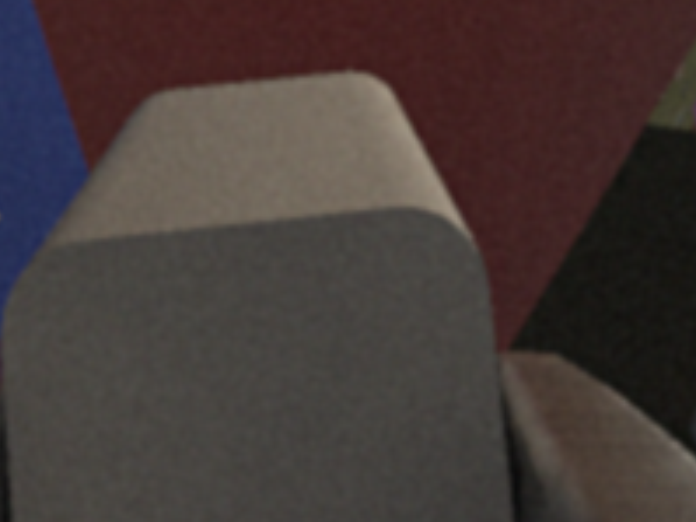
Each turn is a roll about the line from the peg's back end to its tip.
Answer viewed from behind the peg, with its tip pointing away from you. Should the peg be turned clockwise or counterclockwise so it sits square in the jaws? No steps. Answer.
clockwise
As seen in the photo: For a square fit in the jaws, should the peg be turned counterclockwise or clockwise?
clockwise
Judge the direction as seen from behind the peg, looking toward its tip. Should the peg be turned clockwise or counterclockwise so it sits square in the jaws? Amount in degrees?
clockwise, 8 degrees
